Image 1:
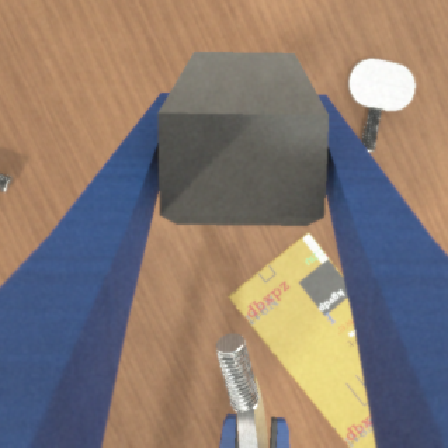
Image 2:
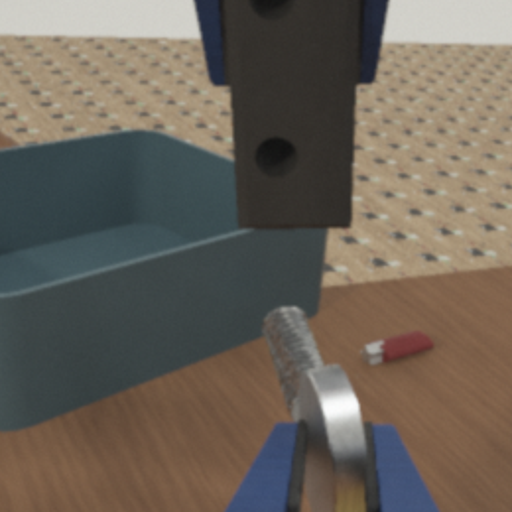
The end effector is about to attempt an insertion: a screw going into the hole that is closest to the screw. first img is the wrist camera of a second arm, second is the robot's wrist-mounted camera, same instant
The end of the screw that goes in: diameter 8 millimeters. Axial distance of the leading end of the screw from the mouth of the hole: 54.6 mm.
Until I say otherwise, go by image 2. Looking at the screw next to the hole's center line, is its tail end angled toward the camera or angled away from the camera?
away
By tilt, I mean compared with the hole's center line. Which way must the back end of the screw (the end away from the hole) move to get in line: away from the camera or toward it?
Toward it
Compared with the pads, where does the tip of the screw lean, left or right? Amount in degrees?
left, 16°
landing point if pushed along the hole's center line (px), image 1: (231, 138)
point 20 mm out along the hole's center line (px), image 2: (276, 204)
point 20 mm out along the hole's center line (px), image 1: (226, 222)
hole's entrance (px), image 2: (276, 157)
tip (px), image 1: (229, 342)
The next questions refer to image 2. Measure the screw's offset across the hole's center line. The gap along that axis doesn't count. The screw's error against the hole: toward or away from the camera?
Away
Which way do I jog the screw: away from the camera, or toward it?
toward
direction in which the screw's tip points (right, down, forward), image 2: [-0.25, -0.74, 0.62]
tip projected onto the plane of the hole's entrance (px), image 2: (281, 172)
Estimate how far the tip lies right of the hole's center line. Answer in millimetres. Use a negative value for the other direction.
+1.1
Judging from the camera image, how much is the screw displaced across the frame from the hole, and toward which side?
1.1 mm toward the right
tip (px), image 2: (284, 323)
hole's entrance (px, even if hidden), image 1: (227, 142)
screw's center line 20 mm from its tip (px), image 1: (245, 402)
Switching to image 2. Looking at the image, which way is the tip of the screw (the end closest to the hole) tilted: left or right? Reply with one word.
left
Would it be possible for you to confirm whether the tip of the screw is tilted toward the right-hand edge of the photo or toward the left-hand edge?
It is tilted toward the left-hand edge.
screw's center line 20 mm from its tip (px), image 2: (313, 408)
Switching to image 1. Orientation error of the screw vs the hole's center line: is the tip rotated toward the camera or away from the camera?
toward
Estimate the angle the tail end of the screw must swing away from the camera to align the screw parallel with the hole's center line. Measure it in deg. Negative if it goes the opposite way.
-7
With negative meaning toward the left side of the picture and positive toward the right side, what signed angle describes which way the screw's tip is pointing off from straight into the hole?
-13°
